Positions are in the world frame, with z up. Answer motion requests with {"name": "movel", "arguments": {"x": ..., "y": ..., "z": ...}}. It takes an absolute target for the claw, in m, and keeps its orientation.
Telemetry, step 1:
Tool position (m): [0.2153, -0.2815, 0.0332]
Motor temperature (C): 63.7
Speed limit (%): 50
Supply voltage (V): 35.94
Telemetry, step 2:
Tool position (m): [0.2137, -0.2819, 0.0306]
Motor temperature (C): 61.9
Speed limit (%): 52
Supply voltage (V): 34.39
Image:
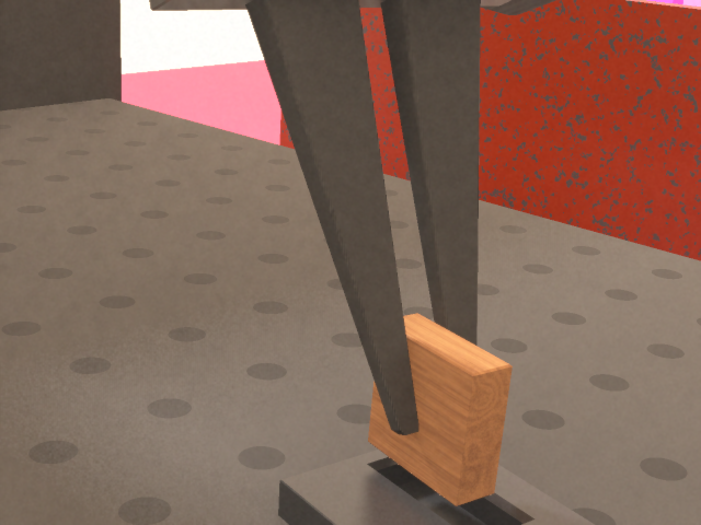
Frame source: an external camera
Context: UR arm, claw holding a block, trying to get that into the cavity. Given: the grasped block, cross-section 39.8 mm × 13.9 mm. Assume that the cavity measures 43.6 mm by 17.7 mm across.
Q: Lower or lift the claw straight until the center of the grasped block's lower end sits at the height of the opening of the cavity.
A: {"name": "movel", "arguments": {"x": 0.2137, "y": -0.2819, "z": 0.0257}}
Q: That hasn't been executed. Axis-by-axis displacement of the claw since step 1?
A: [-0.0016, -0.0004, -0.0026]
